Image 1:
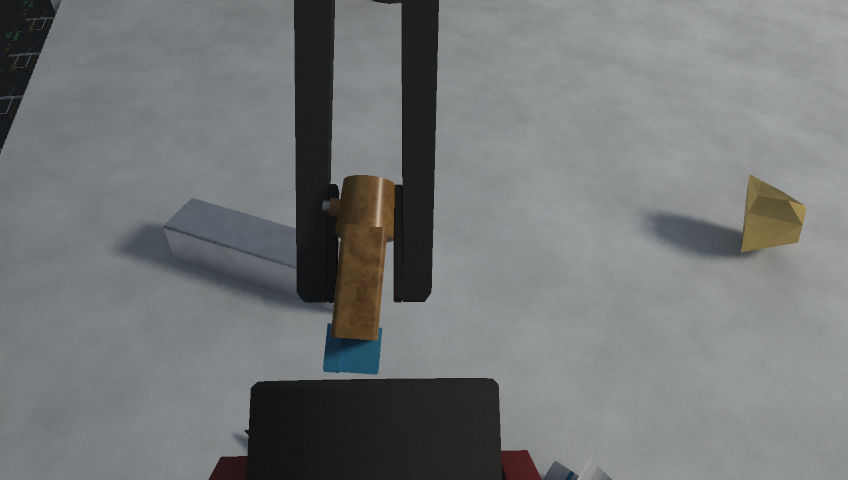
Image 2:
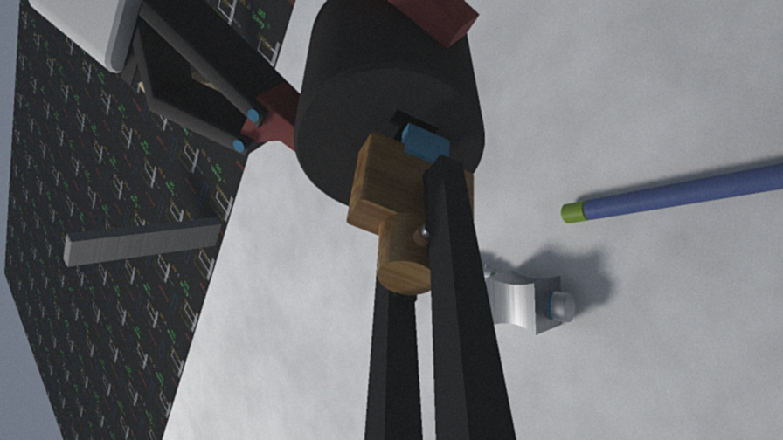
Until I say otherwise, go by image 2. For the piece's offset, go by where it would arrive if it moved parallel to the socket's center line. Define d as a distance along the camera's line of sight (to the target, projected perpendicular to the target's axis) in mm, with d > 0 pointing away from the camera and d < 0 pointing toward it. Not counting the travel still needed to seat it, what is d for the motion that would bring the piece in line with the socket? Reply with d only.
-2
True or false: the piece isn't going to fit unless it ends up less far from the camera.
True
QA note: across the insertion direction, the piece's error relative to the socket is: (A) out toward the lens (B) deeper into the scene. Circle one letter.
B
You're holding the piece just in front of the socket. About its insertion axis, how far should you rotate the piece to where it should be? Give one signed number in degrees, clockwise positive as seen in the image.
+3°
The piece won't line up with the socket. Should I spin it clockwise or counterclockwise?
Spin it 3° clockwise.
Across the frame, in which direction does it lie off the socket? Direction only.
right
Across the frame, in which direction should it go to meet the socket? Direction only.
left
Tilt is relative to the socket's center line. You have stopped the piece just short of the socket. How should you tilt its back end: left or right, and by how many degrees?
Right, 6°
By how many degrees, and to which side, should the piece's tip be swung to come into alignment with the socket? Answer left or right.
6 degrees, left
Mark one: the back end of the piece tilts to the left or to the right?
left
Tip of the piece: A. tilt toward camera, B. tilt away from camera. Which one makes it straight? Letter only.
B
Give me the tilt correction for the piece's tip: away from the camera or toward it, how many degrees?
Away from the camera, 2°
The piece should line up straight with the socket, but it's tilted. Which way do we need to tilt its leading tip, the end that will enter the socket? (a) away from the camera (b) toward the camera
a
